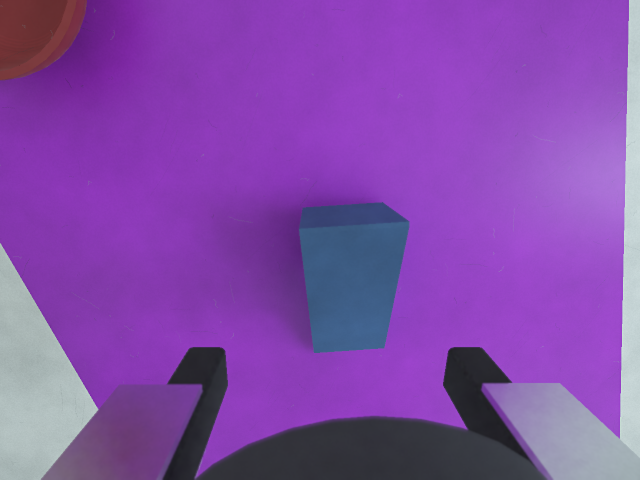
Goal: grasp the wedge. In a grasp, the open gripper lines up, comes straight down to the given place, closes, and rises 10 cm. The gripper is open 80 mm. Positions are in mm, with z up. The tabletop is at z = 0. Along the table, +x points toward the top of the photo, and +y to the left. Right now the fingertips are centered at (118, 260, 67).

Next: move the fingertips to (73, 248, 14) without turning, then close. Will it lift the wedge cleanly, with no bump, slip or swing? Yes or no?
No
